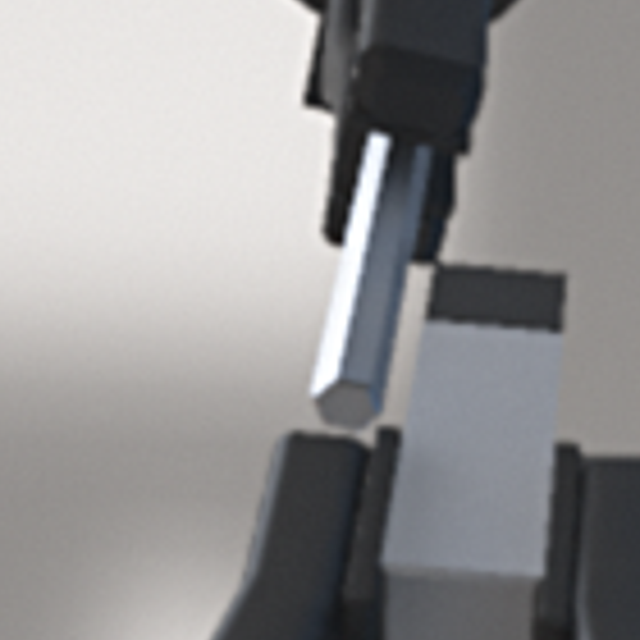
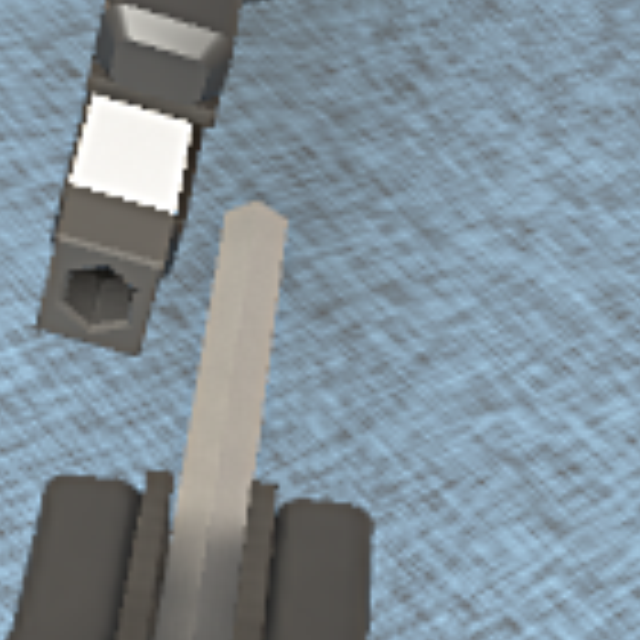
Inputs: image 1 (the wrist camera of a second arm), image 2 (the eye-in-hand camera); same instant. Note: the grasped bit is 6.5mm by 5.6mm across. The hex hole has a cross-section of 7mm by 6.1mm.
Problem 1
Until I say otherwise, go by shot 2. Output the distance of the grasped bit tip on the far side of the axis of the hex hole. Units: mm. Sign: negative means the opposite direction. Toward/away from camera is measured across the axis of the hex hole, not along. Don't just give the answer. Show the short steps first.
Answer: Shot 2: tip at (255, 228), hex hole at (98, 299)
Shot 1: tip at (346, 407), hex hole at (497, 315)
Let g be the gap along the axis, d the offset away from shot 2's camera, and s the offset to the right in shot 2
s ≈ 12.9 mm
In shot 2 it looks -9.6 mm out along the axis: 0.6 g + 0.8 d - 0.04 s = -9.6
In shot 1 it looks -12.4 mm across the axis (right is positive): 1.0 d - 0.02 s = -12.4
Solving: g = 1.0 mm, d = -12.1 mm
Answer: -12.1

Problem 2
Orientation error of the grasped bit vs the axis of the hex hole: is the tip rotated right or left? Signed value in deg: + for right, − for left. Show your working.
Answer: Tip at (255, 228)
50 mm back along its center line: (198, 611)
If it were straight, that would be at (198, 611)
The difference has a component of 0.0 px right
At about 13.53 px/mm, that's 0.0 / 13.53 = 0.0 mm
Its tail end leans asin(0.0 / 50) = 0° that way
Answer: 0

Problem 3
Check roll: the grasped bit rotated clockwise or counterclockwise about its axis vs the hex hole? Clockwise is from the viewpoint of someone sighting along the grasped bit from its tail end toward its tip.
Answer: Counterclockwise
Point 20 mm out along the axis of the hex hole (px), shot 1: (513, 193)
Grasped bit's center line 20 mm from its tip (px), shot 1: (372, 284)
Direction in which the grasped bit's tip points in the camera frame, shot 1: [-0.04, 0.68, -0.74]
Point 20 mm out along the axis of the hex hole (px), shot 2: (67, 434)
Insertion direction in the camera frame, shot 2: [0.05, -0.73, 0.68]
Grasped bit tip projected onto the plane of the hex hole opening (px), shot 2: (256, 222)
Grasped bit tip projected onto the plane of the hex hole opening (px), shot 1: (345, 414)
